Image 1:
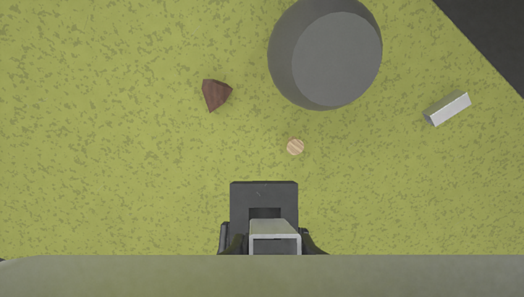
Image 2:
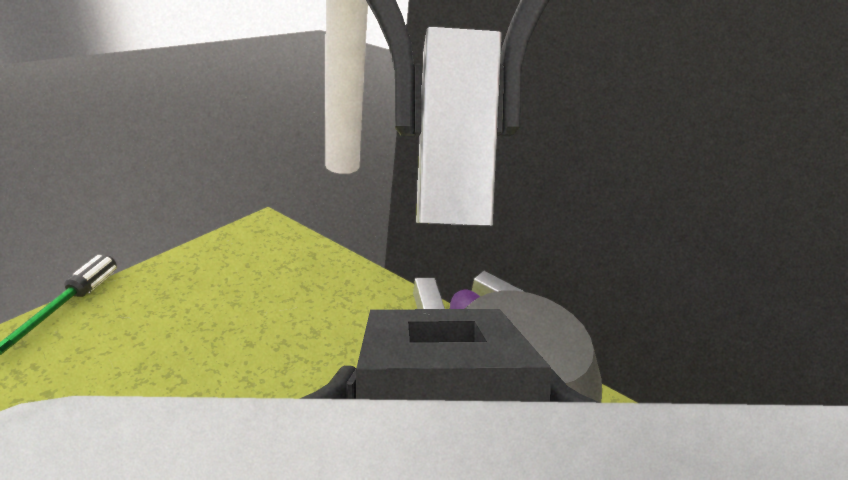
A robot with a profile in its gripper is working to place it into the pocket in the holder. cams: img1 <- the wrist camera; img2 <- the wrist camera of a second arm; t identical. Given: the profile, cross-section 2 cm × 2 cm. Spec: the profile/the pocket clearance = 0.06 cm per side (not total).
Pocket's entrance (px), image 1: (264, 223)
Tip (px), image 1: (268, 237)
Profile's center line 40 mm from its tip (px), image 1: (273, 254)
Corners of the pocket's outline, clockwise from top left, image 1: (248, 207), (280, 207), (281, 240), (248, 240)
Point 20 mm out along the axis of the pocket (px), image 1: (265, 230)
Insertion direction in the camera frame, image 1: [0.00, 0.05, 1.00]
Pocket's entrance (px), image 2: (444, 330)
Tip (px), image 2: (452, 223)
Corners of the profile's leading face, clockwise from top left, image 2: (415, 222), (418, 222), (493, 225), (480, 225)
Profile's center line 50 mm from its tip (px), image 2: (459, 47)
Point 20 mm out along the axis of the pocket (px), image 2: (445, 263)
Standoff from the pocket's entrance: 31.6 mm
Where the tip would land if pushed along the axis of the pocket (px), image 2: (450, 331)
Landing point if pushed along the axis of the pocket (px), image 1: (267, 225)

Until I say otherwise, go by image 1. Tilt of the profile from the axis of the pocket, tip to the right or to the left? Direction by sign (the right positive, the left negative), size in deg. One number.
-2

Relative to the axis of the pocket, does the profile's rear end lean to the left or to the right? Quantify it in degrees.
Right, 2°

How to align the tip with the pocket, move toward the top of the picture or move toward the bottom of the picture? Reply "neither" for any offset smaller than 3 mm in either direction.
neither

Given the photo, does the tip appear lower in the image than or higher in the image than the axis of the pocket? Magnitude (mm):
Lower, 0.8 mm

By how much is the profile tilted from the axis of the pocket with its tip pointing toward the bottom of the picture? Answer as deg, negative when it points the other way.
4

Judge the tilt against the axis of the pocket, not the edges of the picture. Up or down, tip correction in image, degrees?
Up 4°

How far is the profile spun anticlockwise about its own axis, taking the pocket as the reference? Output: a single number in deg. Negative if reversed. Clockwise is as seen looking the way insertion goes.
0

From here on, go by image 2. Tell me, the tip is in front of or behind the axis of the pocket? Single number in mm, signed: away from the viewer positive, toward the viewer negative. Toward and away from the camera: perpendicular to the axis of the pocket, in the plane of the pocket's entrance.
-0.7
